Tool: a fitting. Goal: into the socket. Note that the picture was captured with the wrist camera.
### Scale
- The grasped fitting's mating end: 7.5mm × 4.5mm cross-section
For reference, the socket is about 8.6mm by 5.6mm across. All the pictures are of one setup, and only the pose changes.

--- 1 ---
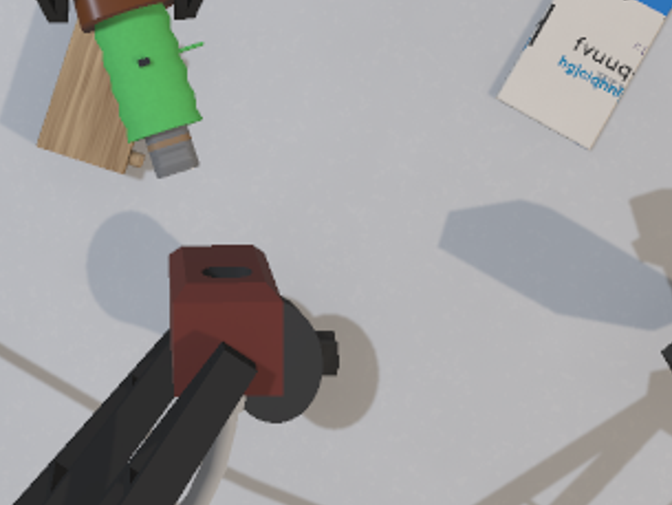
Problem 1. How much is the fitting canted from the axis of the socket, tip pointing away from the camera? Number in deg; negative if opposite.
-14

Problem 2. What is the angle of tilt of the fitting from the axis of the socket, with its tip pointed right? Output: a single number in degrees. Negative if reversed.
17

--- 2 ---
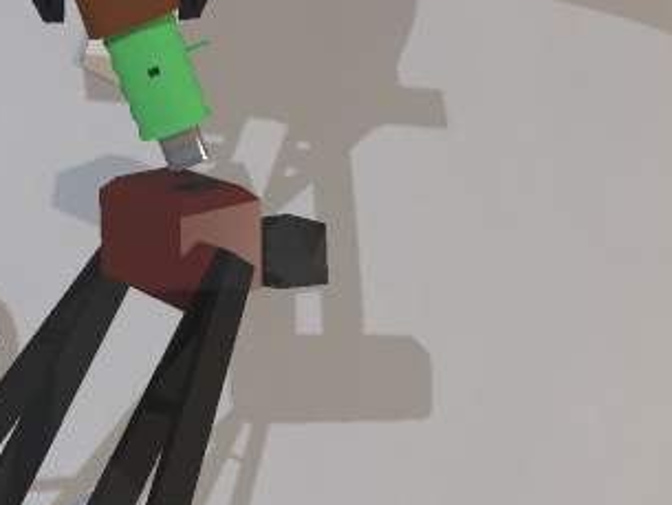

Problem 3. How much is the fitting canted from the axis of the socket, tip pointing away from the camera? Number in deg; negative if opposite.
8

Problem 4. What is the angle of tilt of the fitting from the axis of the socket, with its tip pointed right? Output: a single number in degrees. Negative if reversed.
18

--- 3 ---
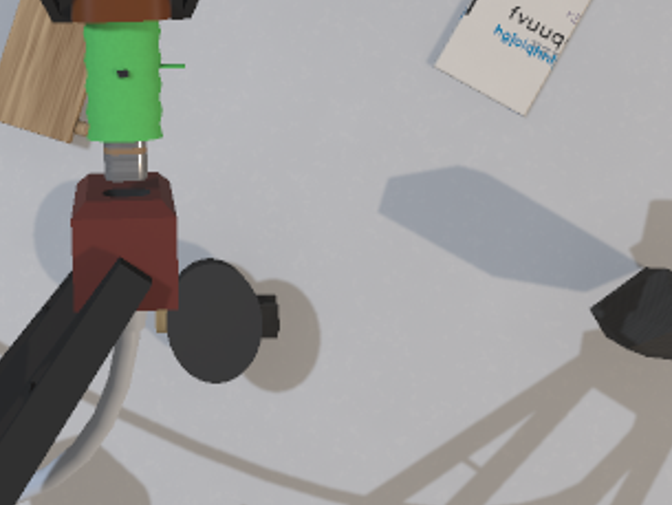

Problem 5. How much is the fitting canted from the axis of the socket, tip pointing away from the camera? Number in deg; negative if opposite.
0

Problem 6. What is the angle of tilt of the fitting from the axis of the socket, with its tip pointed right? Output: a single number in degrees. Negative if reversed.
0
